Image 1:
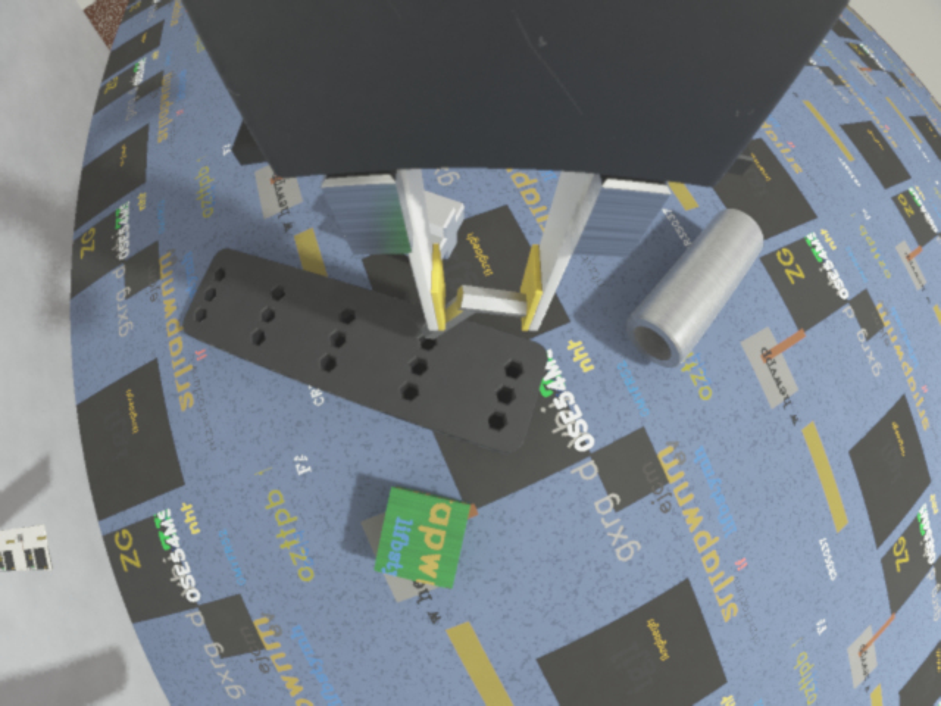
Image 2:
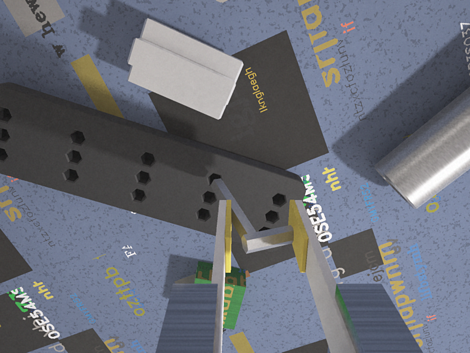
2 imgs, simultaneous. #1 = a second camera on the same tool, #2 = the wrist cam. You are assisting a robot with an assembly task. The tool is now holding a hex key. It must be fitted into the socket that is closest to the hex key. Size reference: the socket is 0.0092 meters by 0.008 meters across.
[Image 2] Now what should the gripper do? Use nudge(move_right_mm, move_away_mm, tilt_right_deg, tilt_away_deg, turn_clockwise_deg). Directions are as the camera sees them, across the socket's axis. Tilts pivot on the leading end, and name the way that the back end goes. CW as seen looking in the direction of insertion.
nudge(-1.8, 2.1, -20, -4, 19)
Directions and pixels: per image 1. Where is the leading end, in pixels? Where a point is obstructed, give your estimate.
(429, 330)
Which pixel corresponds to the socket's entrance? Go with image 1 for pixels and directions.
(427, 341)
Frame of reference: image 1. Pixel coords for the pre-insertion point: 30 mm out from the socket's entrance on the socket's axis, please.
(420, 320)
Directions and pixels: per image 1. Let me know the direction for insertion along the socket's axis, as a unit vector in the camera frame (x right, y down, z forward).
[-0.03, 0.25, 0.97]
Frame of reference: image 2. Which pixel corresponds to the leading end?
(217, 184)
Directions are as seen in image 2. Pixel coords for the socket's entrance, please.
(214, 180)
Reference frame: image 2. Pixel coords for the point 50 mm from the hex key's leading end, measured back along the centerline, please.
(247, 233)
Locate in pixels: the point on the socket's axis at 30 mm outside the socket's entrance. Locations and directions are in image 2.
(211, 200)
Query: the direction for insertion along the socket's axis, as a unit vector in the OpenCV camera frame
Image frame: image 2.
[0.00, -0.37, 0.93]
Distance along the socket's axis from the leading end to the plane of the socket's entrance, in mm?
10.8 mm
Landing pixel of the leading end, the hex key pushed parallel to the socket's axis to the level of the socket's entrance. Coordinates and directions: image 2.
(218, 177)
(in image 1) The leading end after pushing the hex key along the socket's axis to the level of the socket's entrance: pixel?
(431, 337)
